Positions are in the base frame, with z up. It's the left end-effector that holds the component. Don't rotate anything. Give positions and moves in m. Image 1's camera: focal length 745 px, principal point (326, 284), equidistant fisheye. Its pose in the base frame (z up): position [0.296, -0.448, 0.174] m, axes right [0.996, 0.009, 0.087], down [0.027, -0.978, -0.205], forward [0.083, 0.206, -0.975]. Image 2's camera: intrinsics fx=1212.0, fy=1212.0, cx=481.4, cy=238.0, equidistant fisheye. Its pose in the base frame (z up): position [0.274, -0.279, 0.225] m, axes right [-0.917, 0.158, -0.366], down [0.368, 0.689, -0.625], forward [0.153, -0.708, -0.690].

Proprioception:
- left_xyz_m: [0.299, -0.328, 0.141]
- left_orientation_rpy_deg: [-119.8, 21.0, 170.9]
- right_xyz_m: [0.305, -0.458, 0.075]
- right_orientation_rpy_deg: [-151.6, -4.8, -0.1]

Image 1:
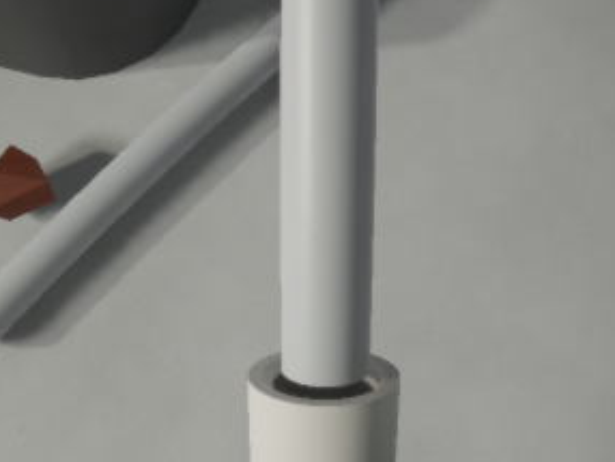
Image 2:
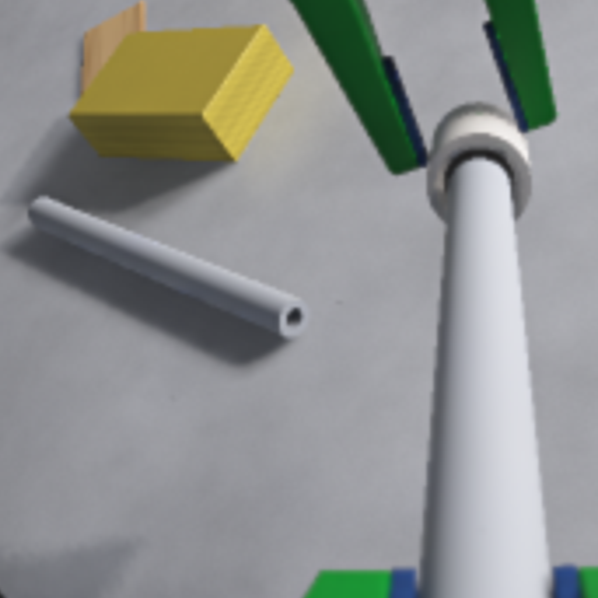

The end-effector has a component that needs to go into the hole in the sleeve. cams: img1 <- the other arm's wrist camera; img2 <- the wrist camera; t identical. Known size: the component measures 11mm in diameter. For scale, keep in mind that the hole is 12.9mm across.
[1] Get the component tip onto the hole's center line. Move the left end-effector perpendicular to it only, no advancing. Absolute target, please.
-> [0.299, -0.328, 0.142]
